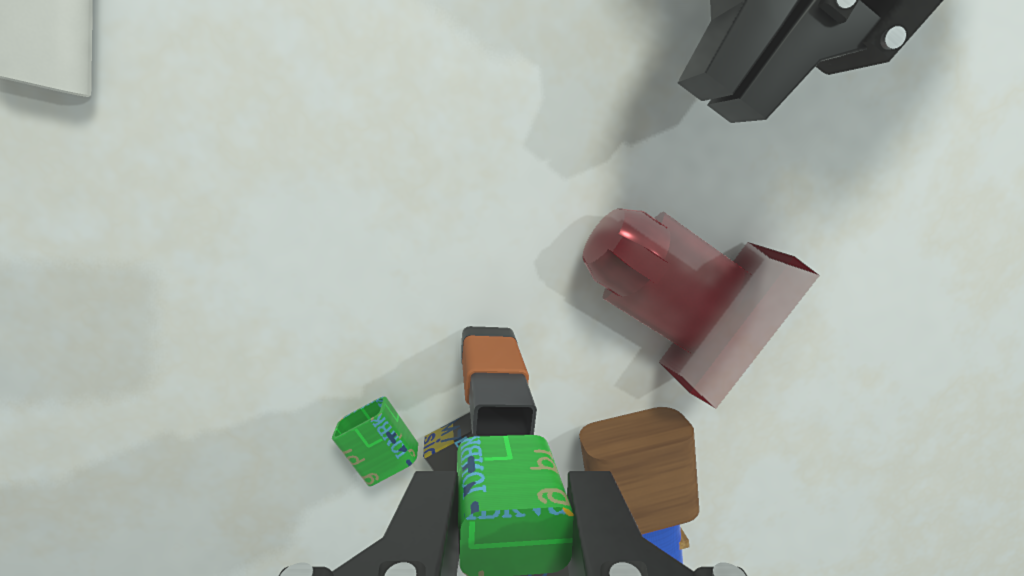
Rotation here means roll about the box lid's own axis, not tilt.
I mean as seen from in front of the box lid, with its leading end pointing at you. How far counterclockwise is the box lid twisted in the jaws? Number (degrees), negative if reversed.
3

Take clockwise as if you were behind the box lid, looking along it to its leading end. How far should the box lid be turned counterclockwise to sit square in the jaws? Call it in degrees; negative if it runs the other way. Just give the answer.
3

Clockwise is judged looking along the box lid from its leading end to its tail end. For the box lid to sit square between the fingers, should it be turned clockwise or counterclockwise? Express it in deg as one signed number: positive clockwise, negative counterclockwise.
3
